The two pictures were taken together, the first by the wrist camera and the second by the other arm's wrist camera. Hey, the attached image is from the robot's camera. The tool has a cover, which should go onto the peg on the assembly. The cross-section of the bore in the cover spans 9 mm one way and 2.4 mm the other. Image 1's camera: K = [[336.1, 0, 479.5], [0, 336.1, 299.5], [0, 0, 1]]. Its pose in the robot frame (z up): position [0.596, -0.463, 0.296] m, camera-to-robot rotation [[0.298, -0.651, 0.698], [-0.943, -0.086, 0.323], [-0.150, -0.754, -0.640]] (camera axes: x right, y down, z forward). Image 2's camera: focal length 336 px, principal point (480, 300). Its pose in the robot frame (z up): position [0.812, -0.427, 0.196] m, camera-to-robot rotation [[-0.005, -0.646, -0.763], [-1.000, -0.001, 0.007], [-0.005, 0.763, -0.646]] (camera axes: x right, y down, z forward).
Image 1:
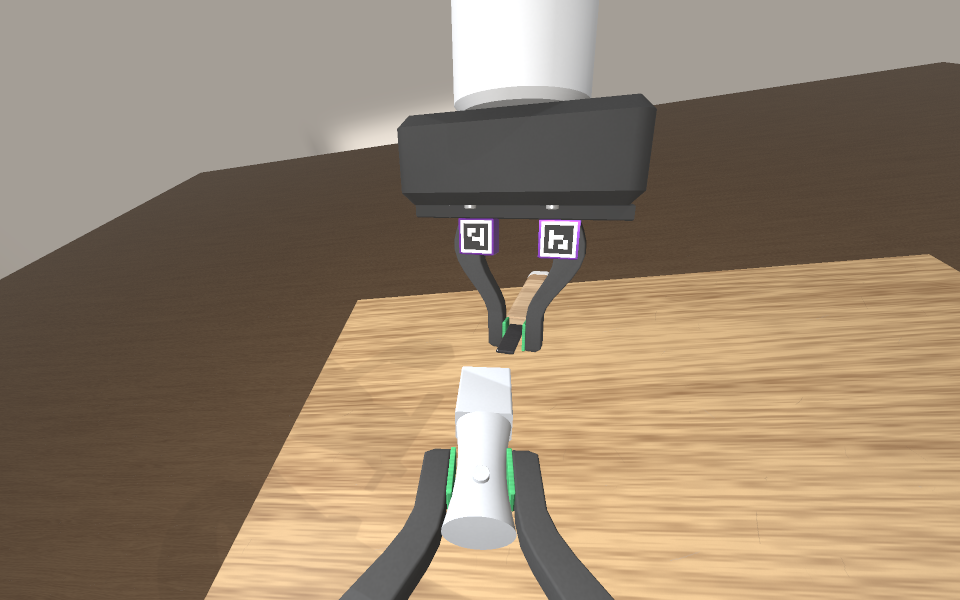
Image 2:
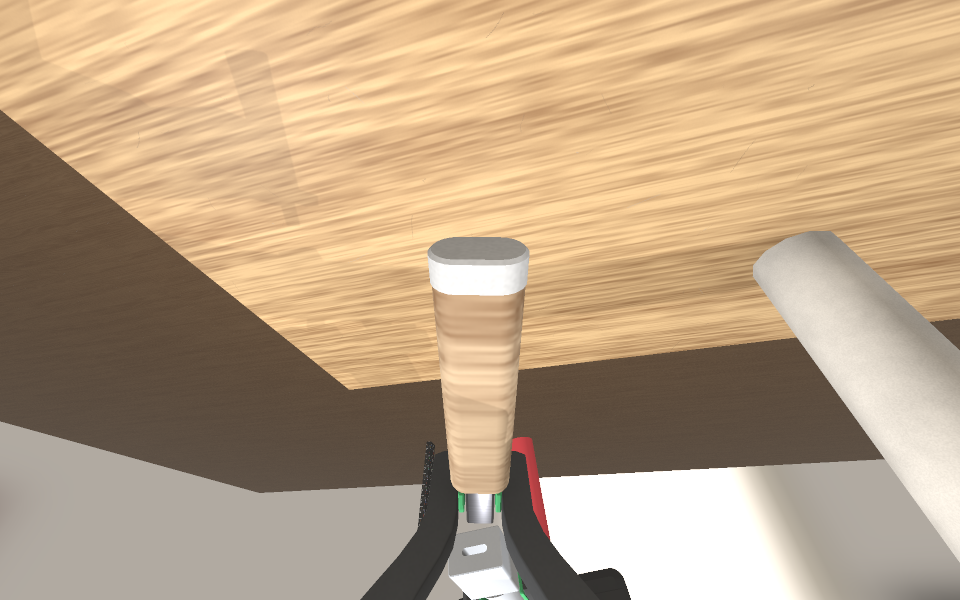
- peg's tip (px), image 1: (504, 352)
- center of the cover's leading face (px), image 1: (485, 379)
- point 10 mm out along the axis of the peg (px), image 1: (498, 365)
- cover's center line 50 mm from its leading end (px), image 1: (480, 502)
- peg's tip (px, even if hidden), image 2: (480, 520)
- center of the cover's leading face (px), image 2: (474, 550)
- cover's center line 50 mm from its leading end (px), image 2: (509, 596)
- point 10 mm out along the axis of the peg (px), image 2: (480, 535)
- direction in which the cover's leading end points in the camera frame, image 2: [-0.29, -0.79, -0.54]
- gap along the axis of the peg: 20.3 mm
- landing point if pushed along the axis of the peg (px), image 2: (473, 522)
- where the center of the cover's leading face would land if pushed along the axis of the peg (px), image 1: (500, 351)
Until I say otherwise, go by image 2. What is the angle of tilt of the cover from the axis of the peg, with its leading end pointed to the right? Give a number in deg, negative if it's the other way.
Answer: -16.5
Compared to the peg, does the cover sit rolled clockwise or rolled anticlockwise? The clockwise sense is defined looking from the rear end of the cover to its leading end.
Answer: clockwise
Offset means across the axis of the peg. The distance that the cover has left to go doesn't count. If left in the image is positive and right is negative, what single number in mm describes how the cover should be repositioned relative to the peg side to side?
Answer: -2.1 mm
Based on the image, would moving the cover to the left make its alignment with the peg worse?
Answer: Yes
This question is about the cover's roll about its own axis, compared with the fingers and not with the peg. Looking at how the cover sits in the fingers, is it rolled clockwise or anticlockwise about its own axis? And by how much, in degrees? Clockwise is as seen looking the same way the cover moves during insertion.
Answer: 0.0°
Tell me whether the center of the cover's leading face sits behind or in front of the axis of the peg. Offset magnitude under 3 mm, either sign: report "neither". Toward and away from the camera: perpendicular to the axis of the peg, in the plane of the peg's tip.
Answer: neither
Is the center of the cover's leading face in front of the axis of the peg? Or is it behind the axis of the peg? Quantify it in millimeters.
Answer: in front, 0.4 mm
